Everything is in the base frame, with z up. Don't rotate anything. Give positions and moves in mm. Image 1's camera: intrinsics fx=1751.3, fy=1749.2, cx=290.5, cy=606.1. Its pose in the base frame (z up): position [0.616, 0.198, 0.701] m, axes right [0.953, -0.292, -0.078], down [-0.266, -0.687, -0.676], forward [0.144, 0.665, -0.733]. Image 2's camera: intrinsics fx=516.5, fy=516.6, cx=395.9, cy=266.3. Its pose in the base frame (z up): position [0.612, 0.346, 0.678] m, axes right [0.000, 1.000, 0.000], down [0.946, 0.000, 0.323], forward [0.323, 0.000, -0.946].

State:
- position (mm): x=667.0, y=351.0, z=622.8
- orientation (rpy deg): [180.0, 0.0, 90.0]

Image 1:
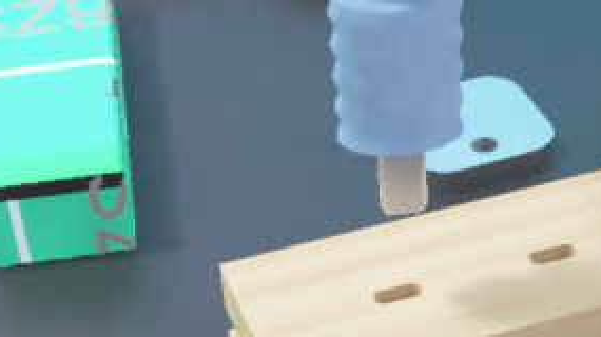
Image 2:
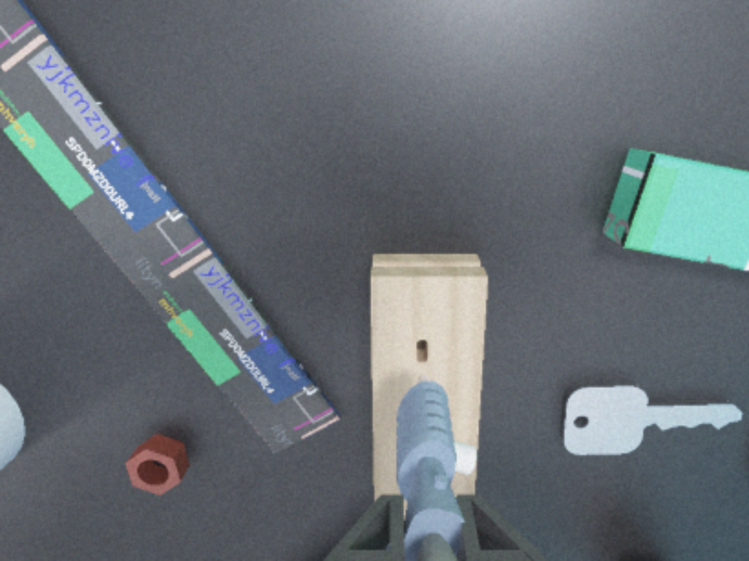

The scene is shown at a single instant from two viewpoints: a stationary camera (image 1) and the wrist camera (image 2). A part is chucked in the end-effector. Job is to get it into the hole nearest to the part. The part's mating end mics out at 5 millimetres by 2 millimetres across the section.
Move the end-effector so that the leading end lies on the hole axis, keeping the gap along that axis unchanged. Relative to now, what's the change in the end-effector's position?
x=-0.9, y=0.9, z=0.0
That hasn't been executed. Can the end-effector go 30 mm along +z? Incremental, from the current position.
x=0.0, y=0.0, z=30.0
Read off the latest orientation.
[180.0, 0.0, 90.0]
